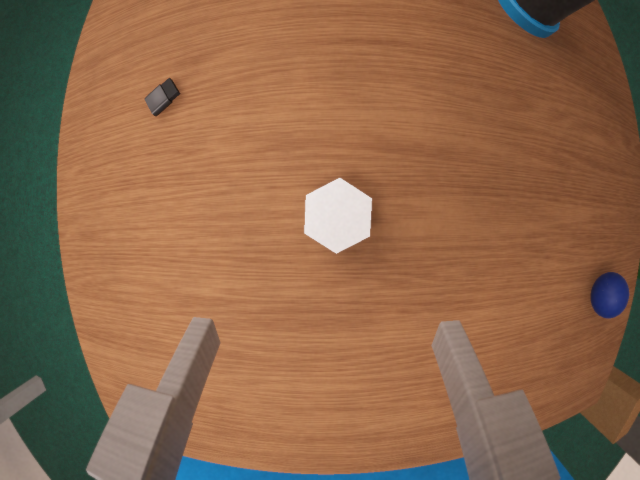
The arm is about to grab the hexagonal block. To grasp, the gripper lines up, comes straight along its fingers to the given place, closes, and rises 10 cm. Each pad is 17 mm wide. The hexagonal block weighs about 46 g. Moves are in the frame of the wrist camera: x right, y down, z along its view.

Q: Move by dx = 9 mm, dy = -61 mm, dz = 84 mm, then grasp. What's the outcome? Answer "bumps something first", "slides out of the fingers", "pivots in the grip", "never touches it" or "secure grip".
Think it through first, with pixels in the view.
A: Open fingertips: (267, 215) and (403, 216)
Their height above the table: 22 mm
Way in: clear.
The fingers overlap it by 7 mm from their tips.
Width at the pads: 47 mm
Once gripped, the pads press on it head-on.
Weight: about 46 g
Center of mass: (337, 215)
The pads can hold that.
Answer: secure grip

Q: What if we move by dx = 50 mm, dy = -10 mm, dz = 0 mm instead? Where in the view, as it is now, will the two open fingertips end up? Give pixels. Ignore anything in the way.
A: (323, 312) and (516, 303)

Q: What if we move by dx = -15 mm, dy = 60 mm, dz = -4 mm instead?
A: (204, 429) and (395, 440)
